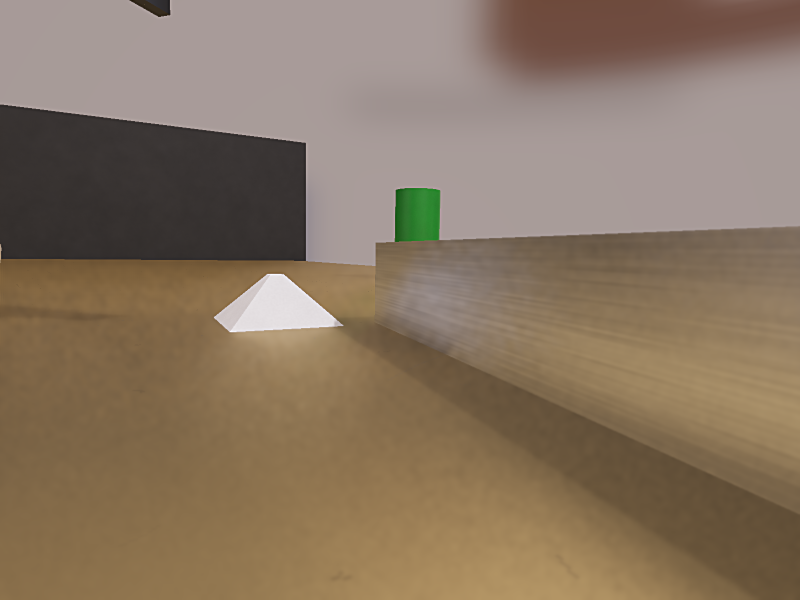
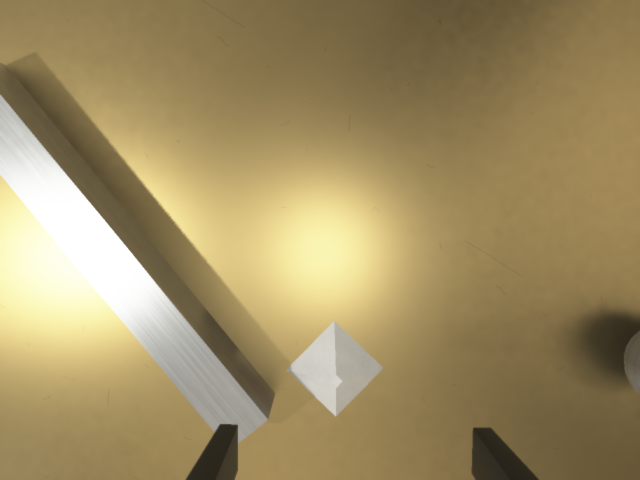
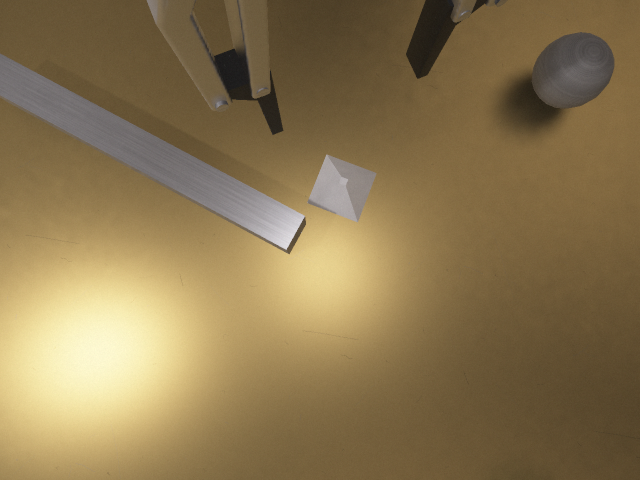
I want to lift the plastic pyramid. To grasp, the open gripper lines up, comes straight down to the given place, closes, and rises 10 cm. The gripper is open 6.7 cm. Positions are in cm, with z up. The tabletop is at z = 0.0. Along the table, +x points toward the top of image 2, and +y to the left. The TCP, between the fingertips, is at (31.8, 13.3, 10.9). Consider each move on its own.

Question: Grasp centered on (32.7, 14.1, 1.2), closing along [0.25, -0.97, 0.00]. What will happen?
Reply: The fingers miss it, and close on air.

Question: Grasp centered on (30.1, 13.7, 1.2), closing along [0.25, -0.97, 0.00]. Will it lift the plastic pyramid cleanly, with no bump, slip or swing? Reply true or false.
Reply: false
